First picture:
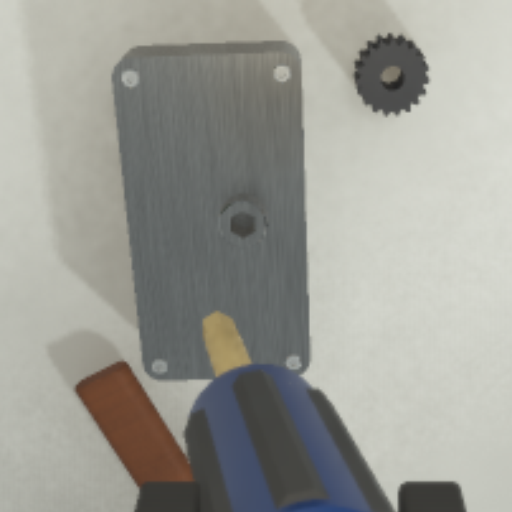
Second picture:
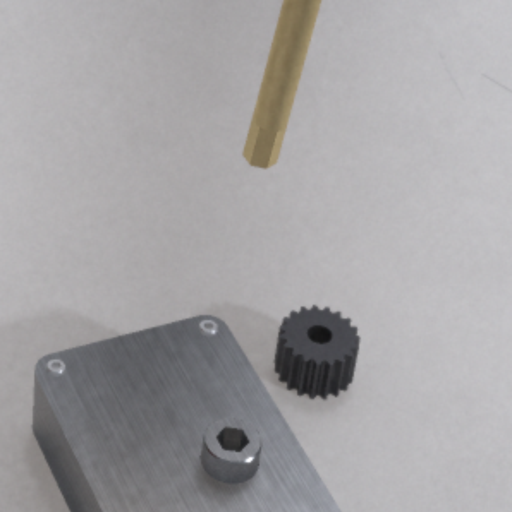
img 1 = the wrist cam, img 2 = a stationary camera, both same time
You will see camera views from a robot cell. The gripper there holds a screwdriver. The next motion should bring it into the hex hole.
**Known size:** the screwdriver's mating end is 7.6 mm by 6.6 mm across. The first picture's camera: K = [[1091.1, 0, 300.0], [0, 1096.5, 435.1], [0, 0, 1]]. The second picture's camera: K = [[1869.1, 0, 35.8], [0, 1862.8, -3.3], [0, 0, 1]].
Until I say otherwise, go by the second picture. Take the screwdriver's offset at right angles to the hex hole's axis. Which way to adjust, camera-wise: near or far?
Near.

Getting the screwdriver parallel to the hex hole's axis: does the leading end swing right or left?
right

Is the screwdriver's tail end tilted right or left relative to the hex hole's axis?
right

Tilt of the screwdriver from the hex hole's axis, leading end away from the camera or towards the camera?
towards
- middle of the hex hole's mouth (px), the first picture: (242, 224)
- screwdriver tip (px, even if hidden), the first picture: (217, 326)
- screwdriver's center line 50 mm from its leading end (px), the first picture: (247, 404)
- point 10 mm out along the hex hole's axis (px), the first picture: (241, 235)
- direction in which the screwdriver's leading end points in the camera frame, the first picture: [-0.18, -0.37, 0.91]
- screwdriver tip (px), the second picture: (259, 160)
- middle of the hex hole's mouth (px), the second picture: (232, 439)
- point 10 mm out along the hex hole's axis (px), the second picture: (236, 411)
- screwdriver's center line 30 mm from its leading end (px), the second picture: (291, 41)
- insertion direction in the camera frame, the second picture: [-0.03, 0.80, 0.59]
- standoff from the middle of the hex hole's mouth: 87.7 mm
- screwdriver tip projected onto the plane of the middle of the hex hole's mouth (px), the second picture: (222, 430)
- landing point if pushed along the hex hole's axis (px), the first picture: (237, 214)

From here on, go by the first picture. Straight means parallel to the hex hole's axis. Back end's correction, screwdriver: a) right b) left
b
